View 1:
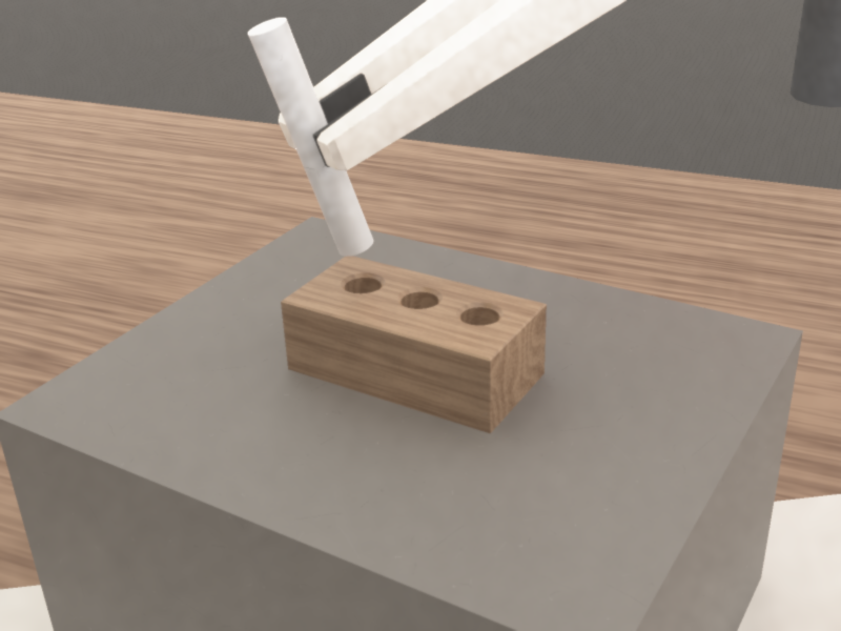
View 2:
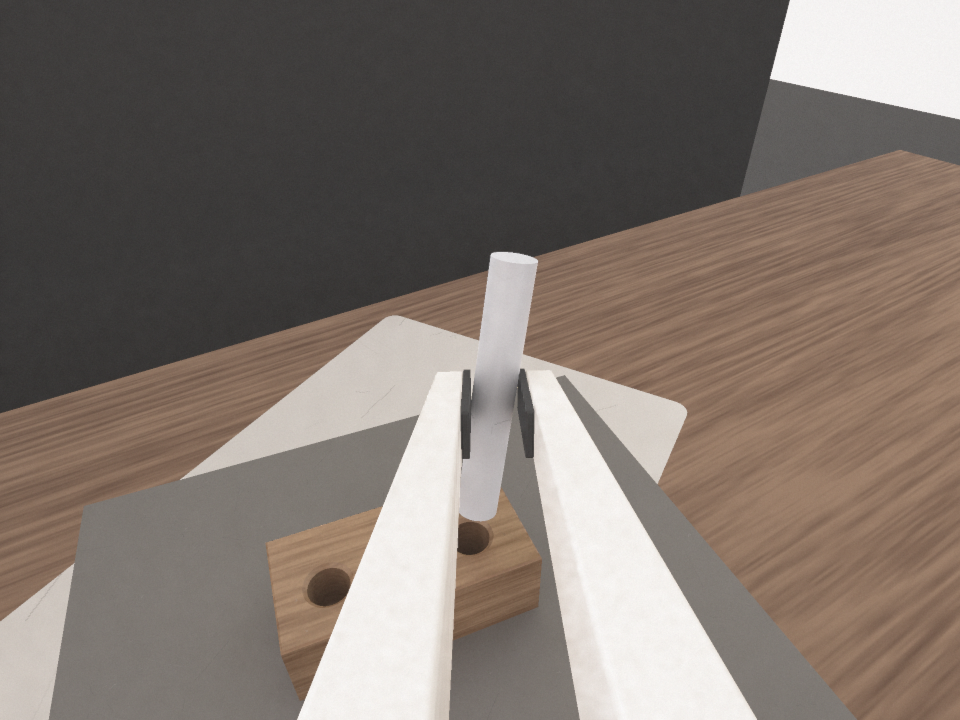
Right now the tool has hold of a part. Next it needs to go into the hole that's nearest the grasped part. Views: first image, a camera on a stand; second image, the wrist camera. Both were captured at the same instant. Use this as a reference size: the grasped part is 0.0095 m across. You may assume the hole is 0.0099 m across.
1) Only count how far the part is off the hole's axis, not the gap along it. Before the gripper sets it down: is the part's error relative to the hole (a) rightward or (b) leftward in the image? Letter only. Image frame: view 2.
a

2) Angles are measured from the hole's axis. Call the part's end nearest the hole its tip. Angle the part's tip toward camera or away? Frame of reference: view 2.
away

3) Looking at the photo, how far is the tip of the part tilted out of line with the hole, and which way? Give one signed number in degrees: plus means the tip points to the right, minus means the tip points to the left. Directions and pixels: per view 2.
-8°
